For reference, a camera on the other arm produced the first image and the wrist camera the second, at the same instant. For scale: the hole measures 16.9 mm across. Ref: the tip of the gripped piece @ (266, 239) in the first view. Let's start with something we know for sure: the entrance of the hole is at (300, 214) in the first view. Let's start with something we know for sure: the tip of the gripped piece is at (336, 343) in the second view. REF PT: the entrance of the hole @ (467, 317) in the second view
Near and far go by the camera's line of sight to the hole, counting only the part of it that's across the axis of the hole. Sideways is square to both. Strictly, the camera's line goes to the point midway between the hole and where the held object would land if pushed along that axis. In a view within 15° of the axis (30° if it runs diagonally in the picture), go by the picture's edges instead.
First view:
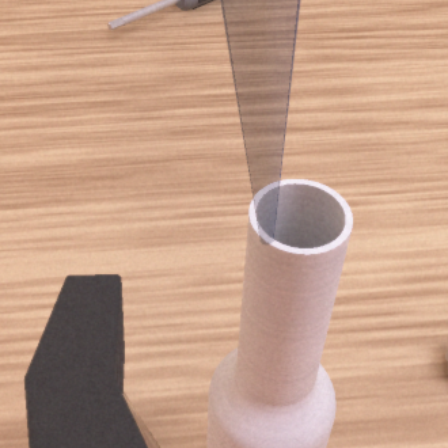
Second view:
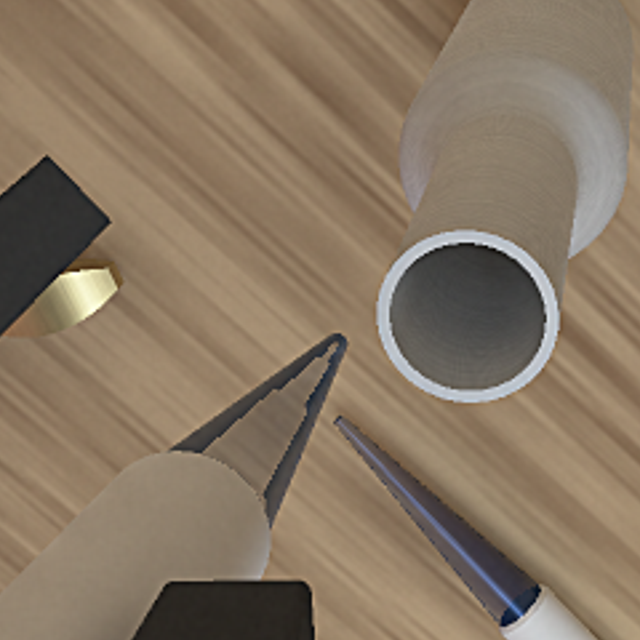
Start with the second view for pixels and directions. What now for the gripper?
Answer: Tilt the gripped piece's back end 4° right and 3° farther from the camera, pivoting on its tip. Shift the gripped piece 12 mm right and 6 mm closer to the camera. Then guide it straight in.
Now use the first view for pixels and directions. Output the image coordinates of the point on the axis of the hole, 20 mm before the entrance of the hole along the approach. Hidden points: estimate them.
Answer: (313, 133)
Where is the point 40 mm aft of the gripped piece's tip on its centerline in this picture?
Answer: (261, 39)
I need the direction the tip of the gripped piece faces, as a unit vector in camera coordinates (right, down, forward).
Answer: [0.10, 0.73, 0.68]
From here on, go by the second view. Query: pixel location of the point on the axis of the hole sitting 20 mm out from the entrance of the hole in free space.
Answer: (448, 384)
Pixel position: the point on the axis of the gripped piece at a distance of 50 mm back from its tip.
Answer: (203, 510)
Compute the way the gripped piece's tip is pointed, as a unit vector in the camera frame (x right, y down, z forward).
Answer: [0.05, -0.25, 0.97]
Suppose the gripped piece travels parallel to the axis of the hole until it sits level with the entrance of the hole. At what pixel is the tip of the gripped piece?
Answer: (344, 327)
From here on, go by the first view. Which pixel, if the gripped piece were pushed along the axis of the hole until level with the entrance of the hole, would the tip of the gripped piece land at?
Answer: (264, 259)
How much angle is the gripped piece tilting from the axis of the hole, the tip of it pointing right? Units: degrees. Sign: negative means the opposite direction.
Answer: +5
